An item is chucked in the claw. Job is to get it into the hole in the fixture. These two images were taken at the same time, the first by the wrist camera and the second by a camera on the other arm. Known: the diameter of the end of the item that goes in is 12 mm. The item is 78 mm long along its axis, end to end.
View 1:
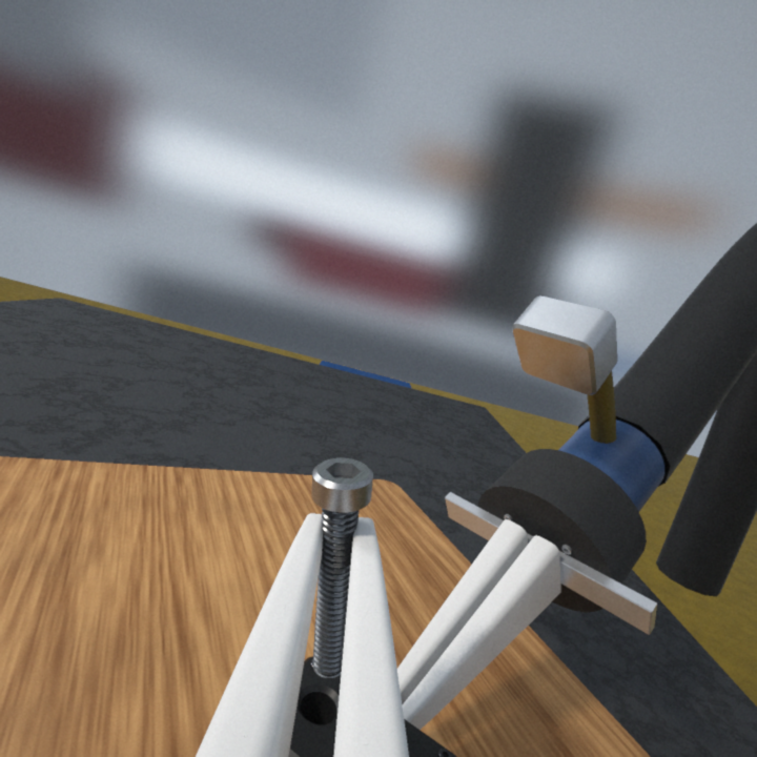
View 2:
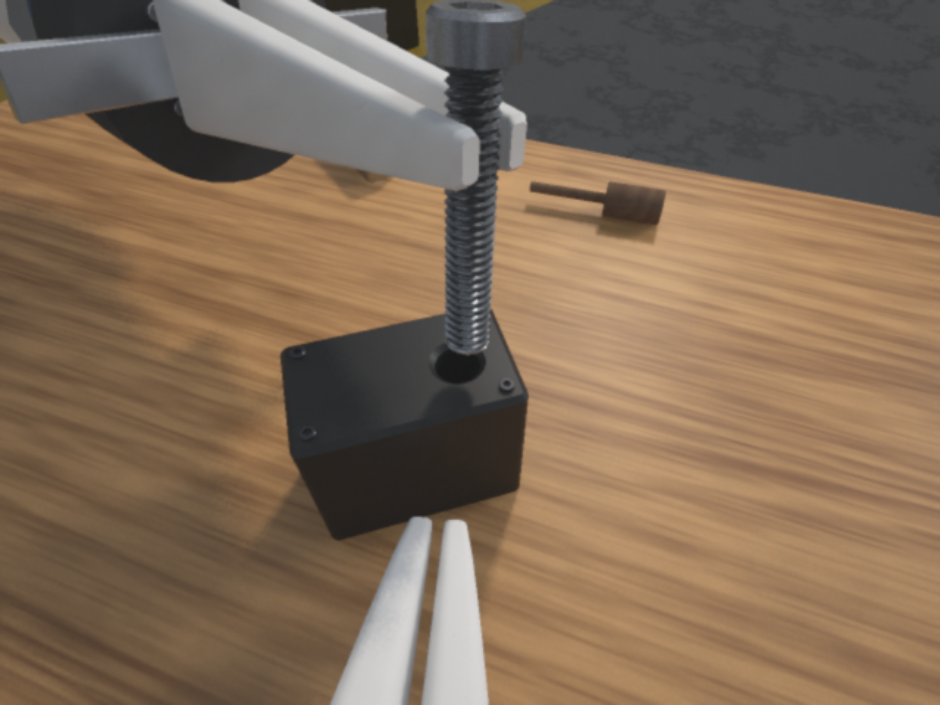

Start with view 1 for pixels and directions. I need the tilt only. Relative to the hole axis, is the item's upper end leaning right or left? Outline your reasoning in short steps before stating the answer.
Tip at (329, 665)
50 mm back along its center line: (337, 546)
If it were straight, that would be at (365, 540)
The difference has a component of 24.1 px left
At about 3.05 px/mm, that's 24.1 / 3.05 = 7.9 mm
Its upper end leans asin(7.9 / 50) = 9° that way, so its tip points right
Final answer: Left
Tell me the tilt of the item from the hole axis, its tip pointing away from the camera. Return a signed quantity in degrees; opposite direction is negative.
8
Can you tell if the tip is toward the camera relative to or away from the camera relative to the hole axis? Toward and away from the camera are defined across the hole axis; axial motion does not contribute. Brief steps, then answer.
View 1: tip at (329, 665), hole at (319, 703)
View 2: tip at (467, 342), hole at (457, 361)
Let g be the gap along the axis, d the offset away from view 1's camera, and s the offset to the right in view 1
s ≈ -0.5 mm
In view 1 it looks 11.6 mm out along the axis: 0.71 g + 0.71 d = 11.6
In view 2 it looks 5.1 mm out along the axis: 0.63 g - 0.64 d - 0.43 s = 5.1
Solving: g = 12.1 mm, d = 4.3 mm
Final answer: Away
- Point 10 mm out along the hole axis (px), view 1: (326, 680)
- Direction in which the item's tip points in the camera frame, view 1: [-0.09, 0.95, 0.31]
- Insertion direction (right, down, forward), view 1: [-0.26, 0.95, 0.19]
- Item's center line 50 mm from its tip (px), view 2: (472, 155)
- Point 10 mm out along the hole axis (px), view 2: (456, 338)
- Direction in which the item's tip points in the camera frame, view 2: [-0.04, 0.78, 0.62]
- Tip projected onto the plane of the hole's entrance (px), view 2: (467, 370)
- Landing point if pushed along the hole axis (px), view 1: (321, 693)
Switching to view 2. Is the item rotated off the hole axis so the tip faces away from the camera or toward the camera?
Toward
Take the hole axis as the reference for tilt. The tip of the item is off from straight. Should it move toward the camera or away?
away
